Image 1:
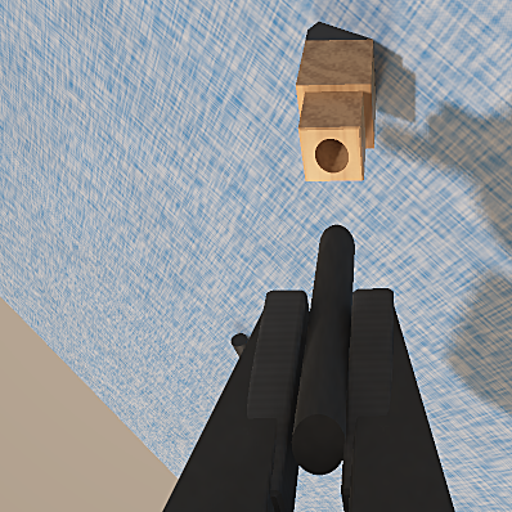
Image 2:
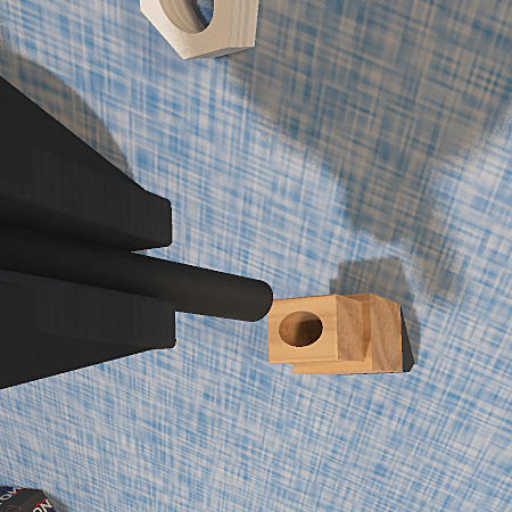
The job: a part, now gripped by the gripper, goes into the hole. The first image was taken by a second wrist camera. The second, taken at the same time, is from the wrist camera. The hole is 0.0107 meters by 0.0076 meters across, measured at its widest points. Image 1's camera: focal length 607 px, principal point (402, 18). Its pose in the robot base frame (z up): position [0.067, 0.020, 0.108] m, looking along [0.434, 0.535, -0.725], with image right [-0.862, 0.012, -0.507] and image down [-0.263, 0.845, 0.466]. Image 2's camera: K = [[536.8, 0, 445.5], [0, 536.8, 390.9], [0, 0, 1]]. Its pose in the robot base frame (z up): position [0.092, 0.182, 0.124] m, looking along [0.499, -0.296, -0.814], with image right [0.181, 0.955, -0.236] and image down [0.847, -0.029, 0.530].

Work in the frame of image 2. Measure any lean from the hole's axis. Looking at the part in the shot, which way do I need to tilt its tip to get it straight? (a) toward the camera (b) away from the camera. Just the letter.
b
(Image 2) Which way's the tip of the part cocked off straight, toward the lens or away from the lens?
Toward
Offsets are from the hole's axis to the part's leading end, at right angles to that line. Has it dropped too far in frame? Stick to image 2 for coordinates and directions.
No
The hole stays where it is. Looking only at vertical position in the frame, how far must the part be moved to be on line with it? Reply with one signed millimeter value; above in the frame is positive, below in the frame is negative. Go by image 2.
-3 mm
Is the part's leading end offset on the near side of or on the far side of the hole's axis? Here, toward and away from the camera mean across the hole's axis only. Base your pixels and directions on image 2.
Near side
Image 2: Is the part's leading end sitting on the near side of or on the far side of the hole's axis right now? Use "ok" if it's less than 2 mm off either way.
Near side
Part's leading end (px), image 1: (337, 247)
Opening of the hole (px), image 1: (331, 156)
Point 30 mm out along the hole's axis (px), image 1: (318, 274)
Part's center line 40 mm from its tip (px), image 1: (320, 427)
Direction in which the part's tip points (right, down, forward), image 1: [-0.05, -0.25, 0.97]
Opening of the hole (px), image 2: (300, 328)
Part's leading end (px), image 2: (254, 301)
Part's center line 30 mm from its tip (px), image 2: (48, 264)
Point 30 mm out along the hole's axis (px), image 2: (195, 310)
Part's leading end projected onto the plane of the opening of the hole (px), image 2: (317, 315)
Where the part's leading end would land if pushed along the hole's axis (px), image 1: (344, 169)
